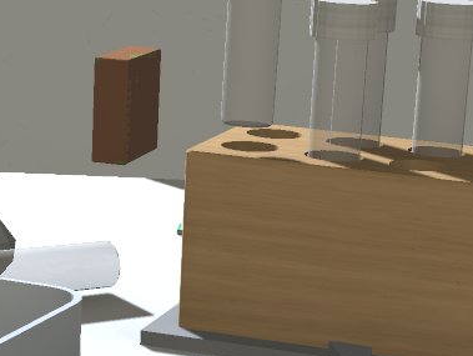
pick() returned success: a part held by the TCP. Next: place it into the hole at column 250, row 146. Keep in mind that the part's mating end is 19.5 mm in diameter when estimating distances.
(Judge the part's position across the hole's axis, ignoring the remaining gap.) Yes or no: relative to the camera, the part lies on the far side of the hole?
No
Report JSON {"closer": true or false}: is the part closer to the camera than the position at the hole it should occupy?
{"closer": true}
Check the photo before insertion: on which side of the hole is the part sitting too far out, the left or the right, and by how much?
The left, 1.8 mm
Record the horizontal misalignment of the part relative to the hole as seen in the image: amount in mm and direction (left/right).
1.8 mm left
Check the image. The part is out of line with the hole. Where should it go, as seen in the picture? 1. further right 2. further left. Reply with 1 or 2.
1
